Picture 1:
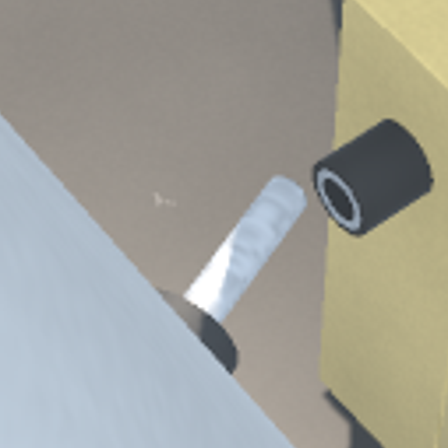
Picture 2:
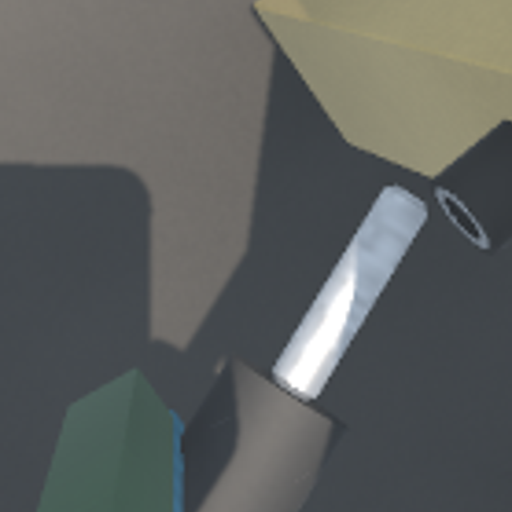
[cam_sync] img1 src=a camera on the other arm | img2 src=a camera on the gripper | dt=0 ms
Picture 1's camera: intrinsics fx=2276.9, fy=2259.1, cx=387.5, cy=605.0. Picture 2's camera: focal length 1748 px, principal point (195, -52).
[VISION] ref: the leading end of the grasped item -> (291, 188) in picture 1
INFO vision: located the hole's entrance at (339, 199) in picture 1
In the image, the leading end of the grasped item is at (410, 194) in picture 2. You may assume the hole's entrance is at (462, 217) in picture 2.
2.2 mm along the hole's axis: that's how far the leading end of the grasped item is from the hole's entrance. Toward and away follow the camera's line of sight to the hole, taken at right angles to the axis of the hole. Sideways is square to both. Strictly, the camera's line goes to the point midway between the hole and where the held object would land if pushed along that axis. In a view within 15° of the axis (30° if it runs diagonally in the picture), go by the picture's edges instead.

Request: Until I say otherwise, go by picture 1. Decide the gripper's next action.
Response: Tilt the grasped item's tail end 18° up in the image and 10° away from the camera, pivoting on its tip. Shift the grasped item 3.1 mm down in the image and 2.7 mm towards the camera. Then push it straight in.

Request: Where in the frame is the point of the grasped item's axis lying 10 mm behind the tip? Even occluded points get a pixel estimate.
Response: (233, 267)

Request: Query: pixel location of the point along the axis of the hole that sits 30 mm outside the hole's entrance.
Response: (68, 374)

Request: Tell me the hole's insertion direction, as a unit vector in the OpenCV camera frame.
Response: [0.76, -0.56, 0.32]

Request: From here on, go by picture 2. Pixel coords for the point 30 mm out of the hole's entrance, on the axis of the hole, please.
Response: (168, 463)

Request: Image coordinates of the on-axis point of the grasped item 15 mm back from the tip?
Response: (310, 357)

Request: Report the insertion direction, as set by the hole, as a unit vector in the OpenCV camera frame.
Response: [0.78, -0.59, 0.21]

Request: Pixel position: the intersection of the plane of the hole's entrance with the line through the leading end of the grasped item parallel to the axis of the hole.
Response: (431, 177)

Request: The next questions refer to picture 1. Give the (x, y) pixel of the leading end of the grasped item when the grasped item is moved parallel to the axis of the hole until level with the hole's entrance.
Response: (310, 176)

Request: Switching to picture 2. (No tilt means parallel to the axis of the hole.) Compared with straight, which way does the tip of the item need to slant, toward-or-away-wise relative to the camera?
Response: Away from the camera
